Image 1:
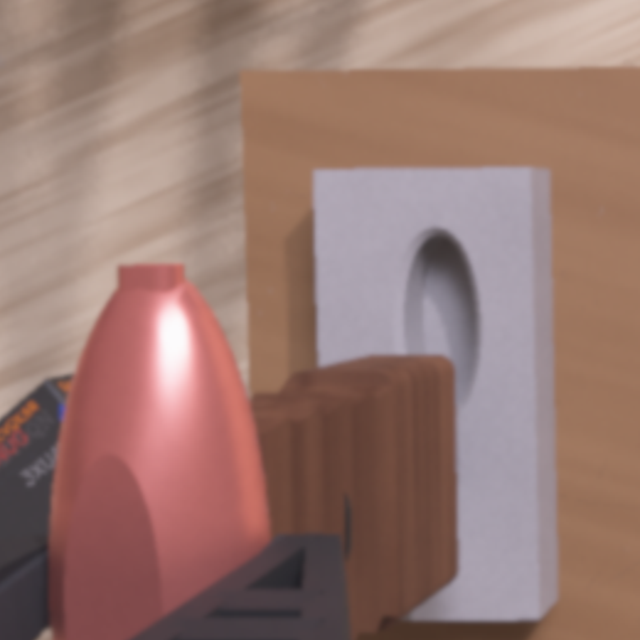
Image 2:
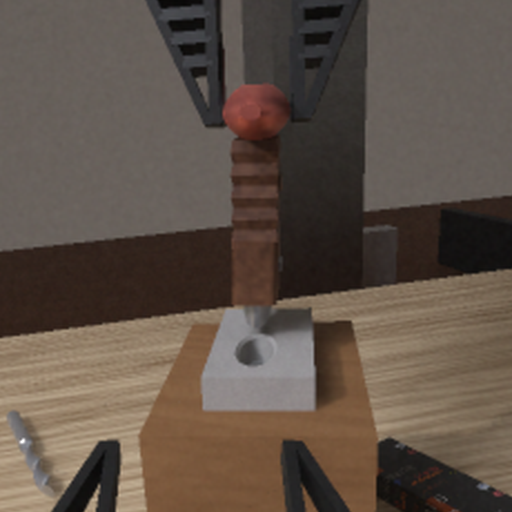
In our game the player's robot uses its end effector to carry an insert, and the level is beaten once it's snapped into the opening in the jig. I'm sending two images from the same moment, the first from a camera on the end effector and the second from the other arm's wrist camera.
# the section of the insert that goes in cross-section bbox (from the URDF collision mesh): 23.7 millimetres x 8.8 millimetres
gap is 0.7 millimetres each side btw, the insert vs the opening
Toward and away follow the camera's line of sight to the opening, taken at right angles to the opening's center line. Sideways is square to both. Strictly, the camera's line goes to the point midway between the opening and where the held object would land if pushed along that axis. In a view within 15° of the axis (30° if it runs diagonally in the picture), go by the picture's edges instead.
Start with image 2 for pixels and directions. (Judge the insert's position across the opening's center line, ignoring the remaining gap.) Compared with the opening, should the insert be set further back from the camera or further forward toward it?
Further forward
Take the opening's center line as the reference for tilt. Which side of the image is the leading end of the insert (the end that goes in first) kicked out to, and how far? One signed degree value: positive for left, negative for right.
2°
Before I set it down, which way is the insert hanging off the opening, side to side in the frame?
Right
